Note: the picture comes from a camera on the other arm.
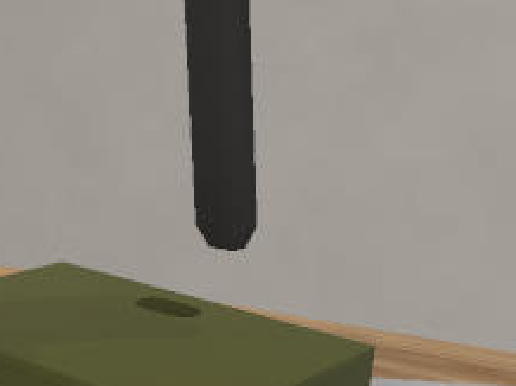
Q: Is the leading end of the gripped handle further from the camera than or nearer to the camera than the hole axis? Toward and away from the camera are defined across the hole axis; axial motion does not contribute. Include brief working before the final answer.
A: Leading end at x=226, y=246, hole at x=168, y=307
Gap along the axis ≈ 14.8 mm
Pushed straight in, it lands at x=219, y=323
Its miss has a component of 12.5 px nearer to the camera
Scale that way ≈ 1.56 px/mm
Offset = 12.5 / 1.56 = 8.0 mm
Final answer: nearer
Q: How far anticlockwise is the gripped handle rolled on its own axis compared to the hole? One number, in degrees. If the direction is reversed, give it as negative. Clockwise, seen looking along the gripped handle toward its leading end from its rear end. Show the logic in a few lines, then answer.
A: Across its leading end, its midline runs from x=218, y=248 to x=235, y=244
Matched to the hole, that would run from x=220, y=249 to x=233, y=243
So it's rolled about 12° clockwise
Final answer: -12
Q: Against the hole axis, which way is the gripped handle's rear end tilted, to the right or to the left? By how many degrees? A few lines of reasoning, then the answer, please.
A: Leading end at x=226, y=246
30 mm back along its center line: x=219, y=78
If it were straight, that would be at x=241, y=77
The difference has a component of 22.1 px to the left
At about 5.85 px/mm, that's 22.1 / 5.85 = 3.8 mm
Its rear end leans asin(3.8 / 30) = 7° that way, so its leading end points to the right
Final answer: left, 7°
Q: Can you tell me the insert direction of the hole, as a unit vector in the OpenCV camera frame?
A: [-0.04, 0.96, 0.29]
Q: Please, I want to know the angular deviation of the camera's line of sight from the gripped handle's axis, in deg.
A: 76°
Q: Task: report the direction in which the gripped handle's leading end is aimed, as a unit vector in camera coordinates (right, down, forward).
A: [0.09, 0.96, 0.28]
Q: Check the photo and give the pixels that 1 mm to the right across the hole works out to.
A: 5.2
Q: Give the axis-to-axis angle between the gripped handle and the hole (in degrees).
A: 7°
